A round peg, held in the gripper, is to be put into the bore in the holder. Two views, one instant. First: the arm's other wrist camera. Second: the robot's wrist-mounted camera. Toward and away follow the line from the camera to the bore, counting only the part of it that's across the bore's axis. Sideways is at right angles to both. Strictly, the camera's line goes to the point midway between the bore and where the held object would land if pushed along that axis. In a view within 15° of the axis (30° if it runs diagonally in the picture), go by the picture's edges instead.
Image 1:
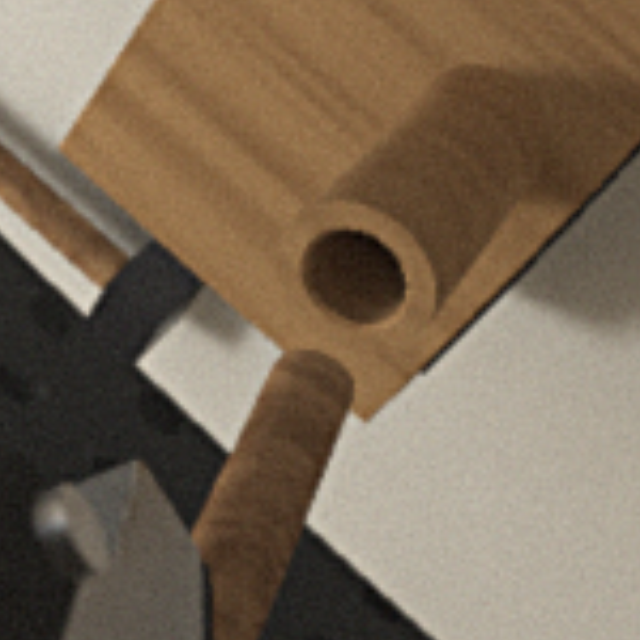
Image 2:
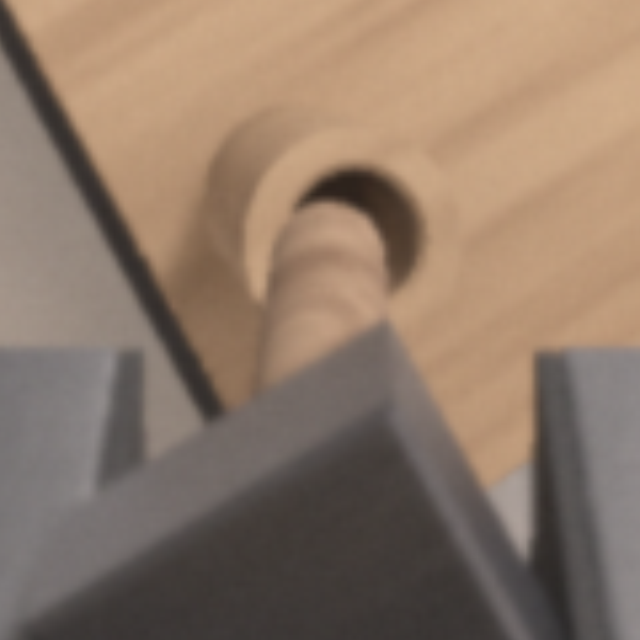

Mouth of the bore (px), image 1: x=354, y=280
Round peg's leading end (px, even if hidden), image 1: x=313, y=381
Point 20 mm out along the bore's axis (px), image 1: x=262, y=384
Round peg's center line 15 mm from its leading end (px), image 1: x=267, y=488
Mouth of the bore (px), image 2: x=354, y=240
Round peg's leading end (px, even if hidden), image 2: x=327, y=260
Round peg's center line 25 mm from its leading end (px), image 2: x=324, y=370
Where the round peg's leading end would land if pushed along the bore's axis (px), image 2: x=303, y=240
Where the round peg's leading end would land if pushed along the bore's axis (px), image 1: x=368, y=314
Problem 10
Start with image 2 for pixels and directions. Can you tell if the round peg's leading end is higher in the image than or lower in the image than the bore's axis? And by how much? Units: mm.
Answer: 0 mm
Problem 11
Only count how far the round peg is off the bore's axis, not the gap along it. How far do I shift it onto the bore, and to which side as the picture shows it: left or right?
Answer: 4 mm to the right
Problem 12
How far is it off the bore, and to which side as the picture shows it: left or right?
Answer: 4 mm to the left
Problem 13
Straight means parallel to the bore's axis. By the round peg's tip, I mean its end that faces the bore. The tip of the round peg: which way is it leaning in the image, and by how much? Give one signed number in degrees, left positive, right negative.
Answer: -8°
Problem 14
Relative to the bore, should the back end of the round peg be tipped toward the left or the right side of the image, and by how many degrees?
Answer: Toward the right side, 8 degrees
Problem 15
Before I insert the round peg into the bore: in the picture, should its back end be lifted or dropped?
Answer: Lifted
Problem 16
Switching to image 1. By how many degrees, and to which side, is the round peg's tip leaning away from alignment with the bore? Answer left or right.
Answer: 11 degrees, left
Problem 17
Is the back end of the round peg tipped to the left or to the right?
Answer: right
